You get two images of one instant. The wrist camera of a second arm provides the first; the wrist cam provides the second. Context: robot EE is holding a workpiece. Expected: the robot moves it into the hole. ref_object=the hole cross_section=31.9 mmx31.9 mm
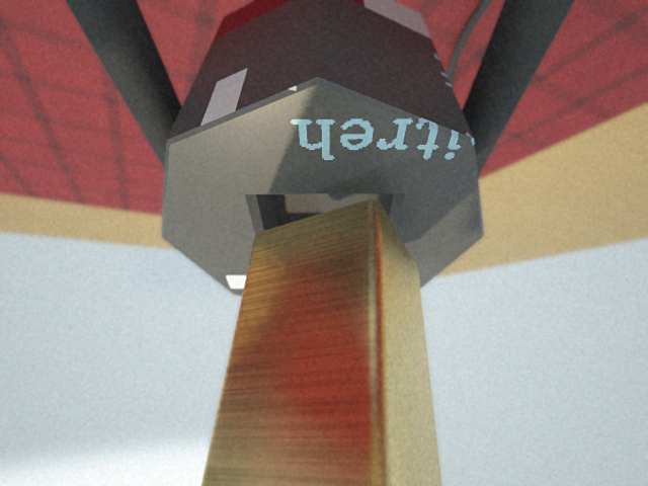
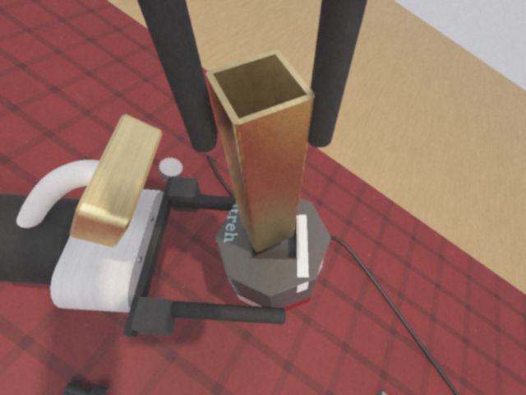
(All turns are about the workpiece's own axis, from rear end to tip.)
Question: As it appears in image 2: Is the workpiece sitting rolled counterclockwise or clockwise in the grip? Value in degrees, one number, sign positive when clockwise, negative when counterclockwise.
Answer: -23.0
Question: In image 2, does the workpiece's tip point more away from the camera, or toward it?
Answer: away
